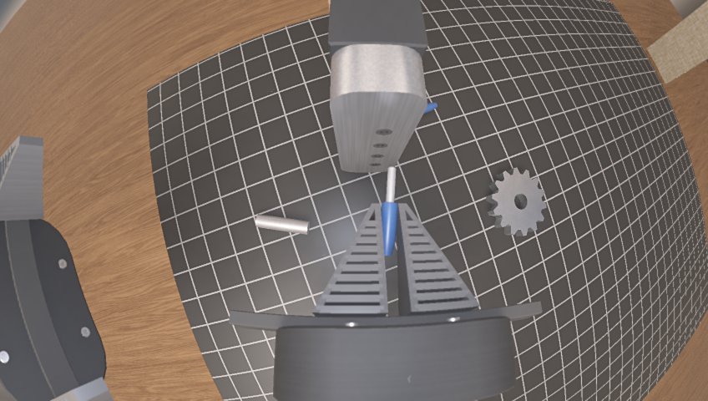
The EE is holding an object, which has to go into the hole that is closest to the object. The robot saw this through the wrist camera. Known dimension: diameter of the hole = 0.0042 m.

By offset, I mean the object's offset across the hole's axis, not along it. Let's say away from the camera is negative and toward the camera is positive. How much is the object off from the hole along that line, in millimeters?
-2.3 mm

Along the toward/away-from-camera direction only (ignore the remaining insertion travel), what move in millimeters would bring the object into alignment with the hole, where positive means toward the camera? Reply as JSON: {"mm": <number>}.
{"mm": 2.3}

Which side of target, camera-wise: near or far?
Far.

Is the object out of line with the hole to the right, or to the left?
right

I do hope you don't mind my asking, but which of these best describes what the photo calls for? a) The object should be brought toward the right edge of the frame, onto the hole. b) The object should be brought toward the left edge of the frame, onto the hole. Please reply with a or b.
b

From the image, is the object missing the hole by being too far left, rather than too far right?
No

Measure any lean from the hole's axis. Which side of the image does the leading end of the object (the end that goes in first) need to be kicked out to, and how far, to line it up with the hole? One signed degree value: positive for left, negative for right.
5°
